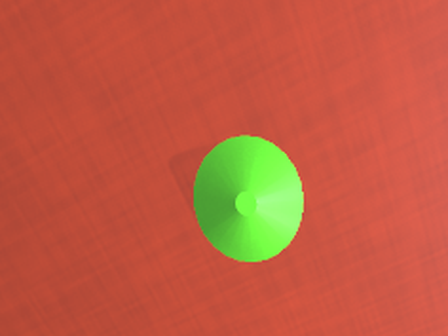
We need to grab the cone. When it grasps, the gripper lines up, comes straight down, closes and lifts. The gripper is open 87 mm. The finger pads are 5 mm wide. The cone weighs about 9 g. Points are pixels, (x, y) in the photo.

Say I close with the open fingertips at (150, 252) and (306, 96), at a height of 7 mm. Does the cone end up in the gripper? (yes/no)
no
